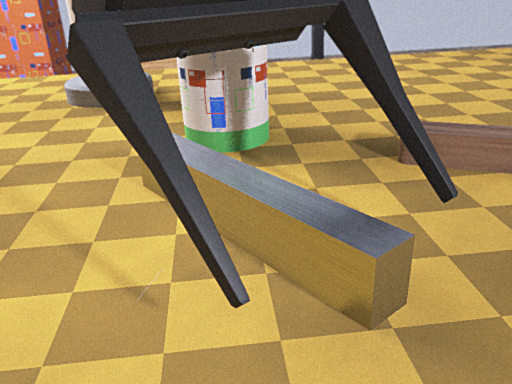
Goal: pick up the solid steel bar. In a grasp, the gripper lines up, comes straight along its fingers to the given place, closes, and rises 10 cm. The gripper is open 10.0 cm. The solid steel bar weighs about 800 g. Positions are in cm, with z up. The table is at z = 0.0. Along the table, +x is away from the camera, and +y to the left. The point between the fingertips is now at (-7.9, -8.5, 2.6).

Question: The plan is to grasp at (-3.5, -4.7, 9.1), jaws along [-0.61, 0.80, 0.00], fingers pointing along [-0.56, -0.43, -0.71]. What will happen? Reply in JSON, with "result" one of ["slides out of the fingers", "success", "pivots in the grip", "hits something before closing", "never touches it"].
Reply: {"result": "never touches it"}
